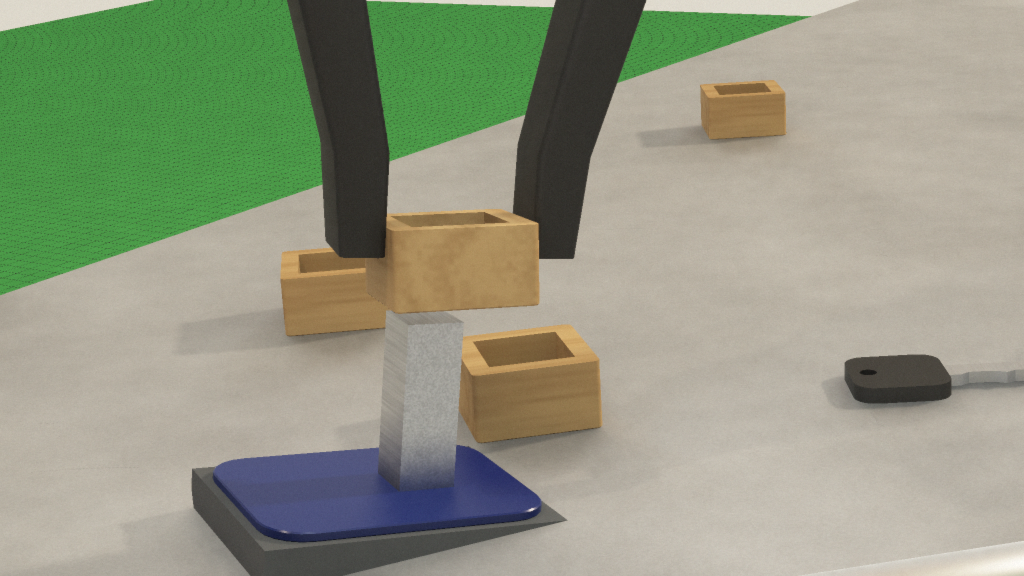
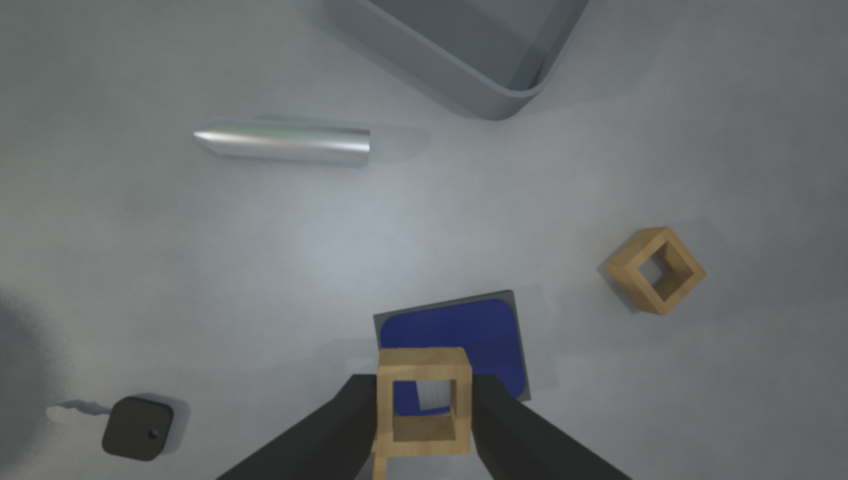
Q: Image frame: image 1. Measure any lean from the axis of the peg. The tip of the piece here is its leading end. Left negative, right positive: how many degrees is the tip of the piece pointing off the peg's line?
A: 4.4°

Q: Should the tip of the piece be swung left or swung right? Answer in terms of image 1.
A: It should be swung left.

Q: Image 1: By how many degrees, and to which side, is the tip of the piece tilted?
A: 4.4° to the right

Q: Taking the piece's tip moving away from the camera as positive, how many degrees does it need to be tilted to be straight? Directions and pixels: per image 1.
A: 4.3°

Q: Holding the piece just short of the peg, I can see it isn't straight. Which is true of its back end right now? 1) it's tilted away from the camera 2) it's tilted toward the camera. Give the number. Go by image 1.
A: 1

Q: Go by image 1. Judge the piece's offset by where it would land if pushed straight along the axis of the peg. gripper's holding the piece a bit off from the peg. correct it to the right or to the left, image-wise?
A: to the left

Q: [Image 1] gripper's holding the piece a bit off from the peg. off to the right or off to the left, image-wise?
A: to the right

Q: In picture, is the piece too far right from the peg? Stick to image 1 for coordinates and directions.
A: Yes

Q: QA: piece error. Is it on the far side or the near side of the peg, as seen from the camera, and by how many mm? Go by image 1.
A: Near side, 1.2 mm

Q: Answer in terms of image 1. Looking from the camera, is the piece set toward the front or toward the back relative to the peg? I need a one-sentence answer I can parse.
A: It is set toward the front.

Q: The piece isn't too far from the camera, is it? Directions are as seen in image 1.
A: No, it isn't.
